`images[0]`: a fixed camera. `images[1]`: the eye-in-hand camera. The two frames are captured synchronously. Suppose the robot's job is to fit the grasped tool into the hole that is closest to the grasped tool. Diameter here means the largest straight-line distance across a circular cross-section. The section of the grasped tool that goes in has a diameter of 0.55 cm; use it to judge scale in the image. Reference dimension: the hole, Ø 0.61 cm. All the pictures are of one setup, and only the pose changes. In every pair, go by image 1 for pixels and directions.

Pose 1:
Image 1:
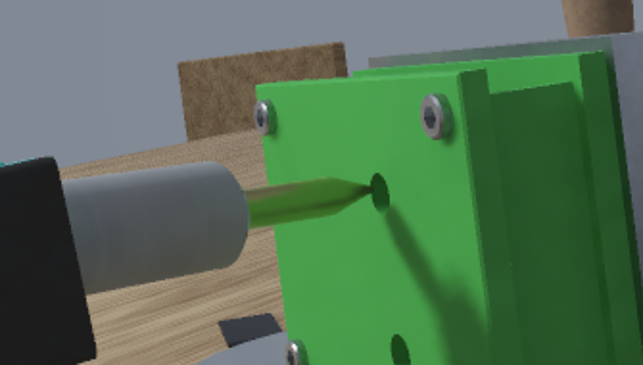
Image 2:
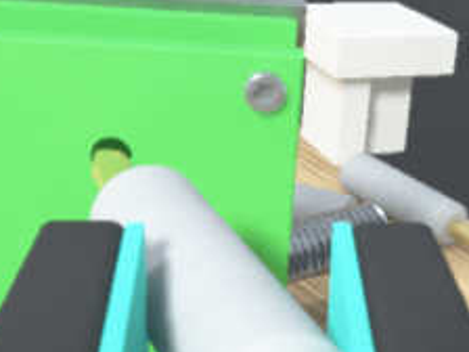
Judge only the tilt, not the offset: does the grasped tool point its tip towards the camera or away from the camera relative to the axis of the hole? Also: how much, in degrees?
18 deg away
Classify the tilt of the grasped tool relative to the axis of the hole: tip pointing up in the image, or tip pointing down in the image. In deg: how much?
1 deg down
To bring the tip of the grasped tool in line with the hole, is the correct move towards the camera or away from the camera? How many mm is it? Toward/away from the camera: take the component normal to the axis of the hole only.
1.6 mm towards

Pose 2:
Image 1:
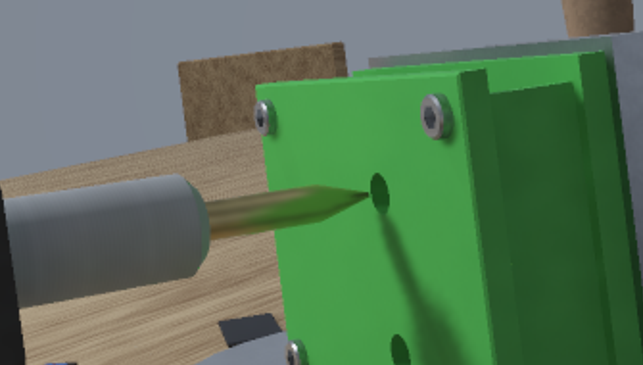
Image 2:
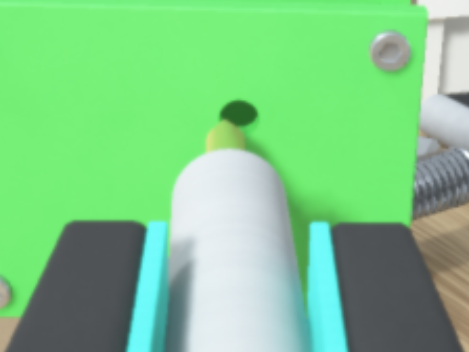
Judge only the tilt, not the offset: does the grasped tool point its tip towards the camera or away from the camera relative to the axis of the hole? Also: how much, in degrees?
2 deg away
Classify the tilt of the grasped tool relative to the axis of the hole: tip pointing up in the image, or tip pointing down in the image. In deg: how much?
1 deg down
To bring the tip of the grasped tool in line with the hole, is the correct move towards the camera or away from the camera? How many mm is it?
2.1 mm towards

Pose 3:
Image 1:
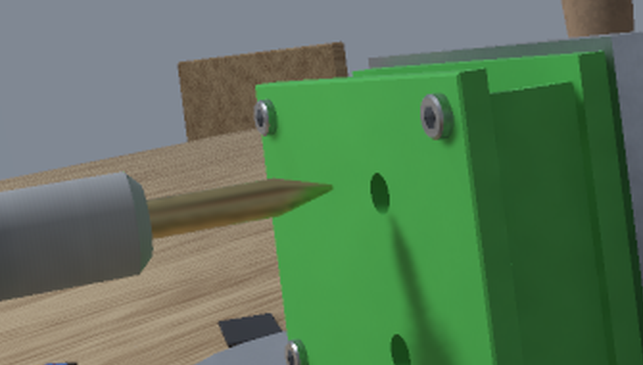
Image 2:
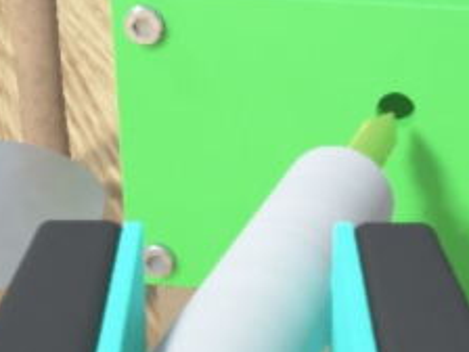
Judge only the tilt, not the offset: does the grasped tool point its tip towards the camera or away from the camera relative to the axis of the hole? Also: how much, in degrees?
9 deg towards
